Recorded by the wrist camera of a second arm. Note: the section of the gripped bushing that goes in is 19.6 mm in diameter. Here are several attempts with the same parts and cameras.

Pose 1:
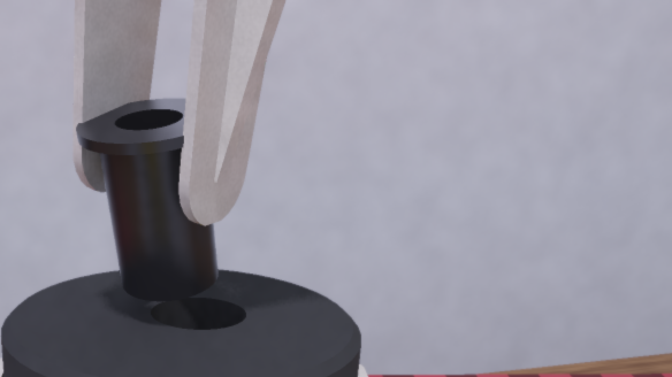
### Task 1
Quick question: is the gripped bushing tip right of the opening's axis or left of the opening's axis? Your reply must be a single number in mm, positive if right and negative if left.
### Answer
-6.0
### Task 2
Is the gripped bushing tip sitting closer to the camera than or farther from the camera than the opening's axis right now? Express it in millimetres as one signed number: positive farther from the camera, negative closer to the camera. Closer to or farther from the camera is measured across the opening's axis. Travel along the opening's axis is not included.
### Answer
-1.0

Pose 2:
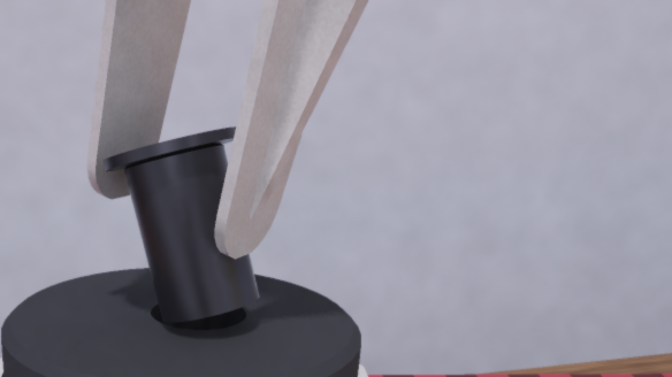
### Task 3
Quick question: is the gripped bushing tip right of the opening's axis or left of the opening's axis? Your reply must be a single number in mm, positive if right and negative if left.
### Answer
2.4
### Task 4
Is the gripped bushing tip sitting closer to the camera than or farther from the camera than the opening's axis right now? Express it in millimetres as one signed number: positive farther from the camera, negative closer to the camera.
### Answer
-7.2

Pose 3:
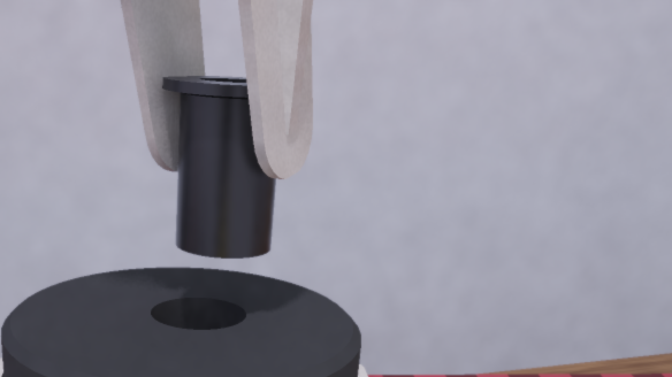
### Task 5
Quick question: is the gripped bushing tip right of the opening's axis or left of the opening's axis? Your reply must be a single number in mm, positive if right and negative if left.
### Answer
4.6
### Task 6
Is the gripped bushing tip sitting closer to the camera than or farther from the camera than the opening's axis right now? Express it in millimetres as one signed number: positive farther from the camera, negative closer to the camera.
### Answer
3.4

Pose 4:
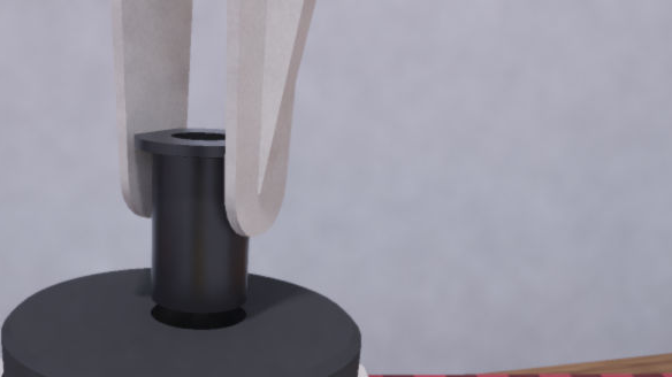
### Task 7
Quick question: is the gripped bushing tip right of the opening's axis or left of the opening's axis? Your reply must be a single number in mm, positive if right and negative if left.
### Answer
0.0
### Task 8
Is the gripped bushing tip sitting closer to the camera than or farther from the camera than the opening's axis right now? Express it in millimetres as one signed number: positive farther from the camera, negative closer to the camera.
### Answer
0.0

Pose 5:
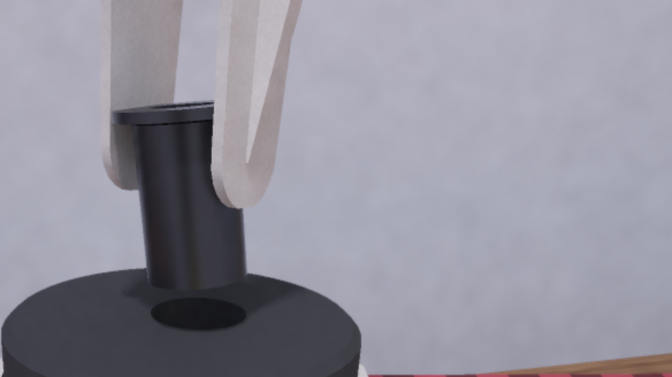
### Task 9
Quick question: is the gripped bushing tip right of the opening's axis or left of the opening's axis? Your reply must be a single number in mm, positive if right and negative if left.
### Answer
-0.4
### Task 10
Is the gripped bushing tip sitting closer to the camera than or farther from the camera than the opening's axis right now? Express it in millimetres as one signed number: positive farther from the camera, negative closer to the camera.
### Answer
-5.4

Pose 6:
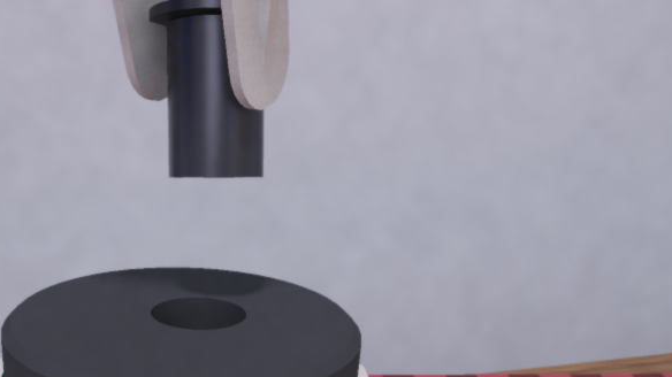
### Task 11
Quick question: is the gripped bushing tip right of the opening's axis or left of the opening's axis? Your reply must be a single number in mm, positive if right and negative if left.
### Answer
2.8
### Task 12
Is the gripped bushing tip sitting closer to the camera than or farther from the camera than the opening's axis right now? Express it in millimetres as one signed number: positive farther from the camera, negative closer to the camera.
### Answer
9.1

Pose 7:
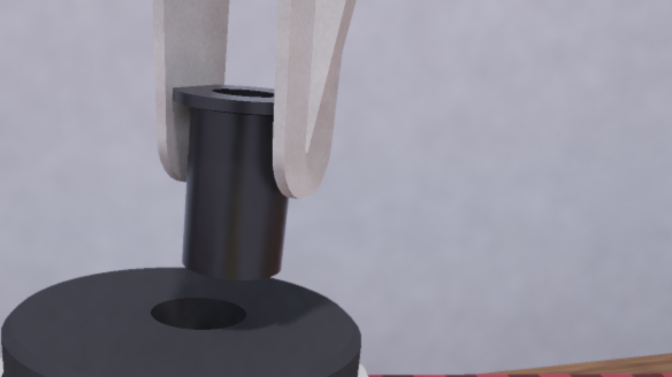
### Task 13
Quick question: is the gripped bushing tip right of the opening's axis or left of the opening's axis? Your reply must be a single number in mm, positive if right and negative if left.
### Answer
6.3
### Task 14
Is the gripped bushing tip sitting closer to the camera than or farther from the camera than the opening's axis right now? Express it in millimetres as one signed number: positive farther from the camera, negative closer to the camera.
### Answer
-4.5

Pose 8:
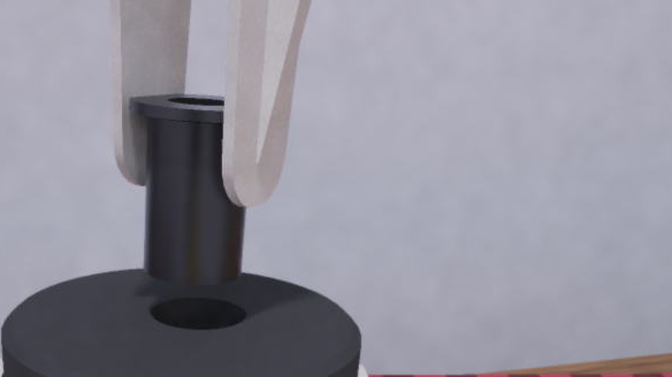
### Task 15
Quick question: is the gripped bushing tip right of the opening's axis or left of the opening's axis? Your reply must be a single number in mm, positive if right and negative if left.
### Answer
-1.5
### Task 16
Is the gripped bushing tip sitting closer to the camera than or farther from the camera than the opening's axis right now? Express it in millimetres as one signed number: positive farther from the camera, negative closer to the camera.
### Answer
-2.5
